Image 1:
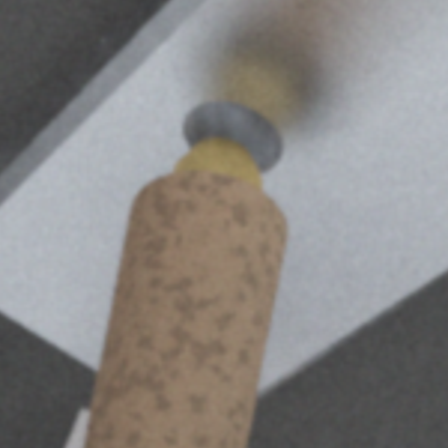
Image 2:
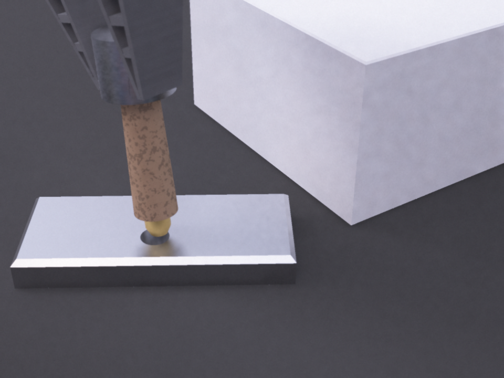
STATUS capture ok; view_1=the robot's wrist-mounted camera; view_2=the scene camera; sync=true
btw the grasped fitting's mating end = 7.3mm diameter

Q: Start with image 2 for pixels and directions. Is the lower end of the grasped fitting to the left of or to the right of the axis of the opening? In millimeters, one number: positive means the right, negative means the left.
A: 1.3
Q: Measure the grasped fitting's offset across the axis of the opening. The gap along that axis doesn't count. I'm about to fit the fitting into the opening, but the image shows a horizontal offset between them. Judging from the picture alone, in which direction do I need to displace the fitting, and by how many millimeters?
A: Left, 1.3 mm.
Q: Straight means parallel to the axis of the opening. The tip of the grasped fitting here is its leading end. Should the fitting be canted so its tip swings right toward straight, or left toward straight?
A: Left
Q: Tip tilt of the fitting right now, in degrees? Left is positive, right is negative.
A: -3°
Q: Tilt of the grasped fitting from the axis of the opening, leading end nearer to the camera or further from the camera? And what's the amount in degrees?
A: Nearer, 7 deg
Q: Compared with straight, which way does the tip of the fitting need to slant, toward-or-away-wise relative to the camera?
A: Away from the camera
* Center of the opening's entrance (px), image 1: [232, 139]
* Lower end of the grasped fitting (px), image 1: [221, 159]
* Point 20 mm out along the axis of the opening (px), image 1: [158, 331]
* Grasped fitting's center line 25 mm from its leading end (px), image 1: [170, 417]
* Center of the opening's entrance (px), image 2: [154, 236]
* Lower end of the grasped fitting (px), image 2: [159, 232]
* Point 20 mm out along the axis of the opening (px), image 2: [150, 177]
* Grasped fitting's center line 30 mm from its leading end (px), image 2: [145, 135]
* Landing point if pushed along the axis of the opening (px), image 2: [159, 235]
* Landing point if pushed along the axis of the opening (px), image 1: [226, 148]
